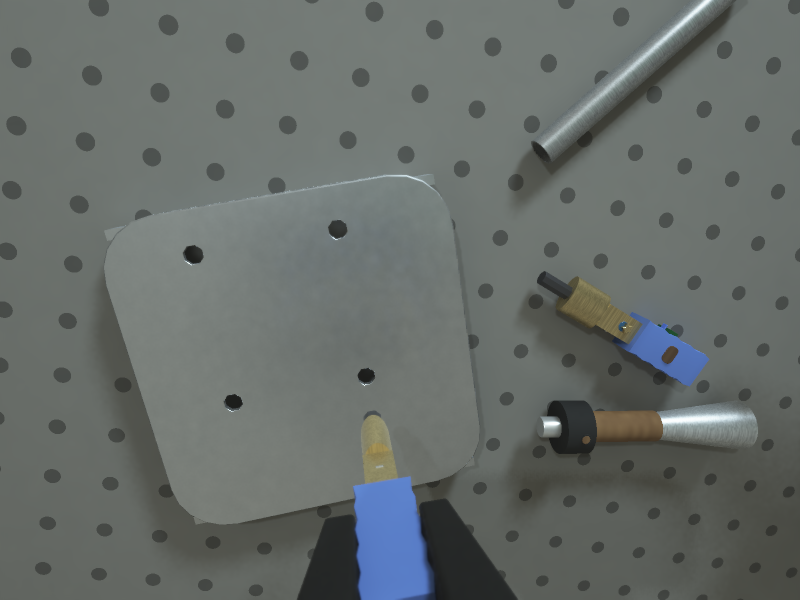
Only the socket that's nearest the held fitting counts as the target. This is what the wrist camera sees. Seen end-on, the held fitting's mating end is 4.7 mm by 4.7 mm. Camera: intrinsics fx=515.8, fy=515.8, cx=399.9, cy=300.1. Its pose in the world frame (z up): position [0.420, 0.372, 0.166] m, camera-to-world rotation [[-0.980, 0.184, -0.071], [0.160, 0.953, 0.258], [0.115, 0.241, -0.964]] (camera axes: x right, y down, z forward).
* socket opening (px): (366, 376)
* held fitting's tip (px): (372, 418)
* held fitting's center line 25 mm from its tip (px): (379, 470)
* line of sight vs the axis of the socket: 23°
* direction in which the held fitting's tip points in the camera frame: [-0.12, -0.24, 0.96]

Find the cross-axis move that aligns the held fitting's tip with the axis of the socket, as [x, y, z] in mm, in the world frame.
[0.0, -1.4, 0.0]

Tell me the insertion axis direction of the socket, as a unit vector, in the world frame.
[0.00, 0.00, -1.00]

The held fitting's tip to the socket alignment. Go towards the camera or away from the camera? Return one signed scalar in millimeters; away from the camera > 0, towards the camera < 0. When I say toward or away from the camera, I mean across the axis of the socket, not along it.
-1
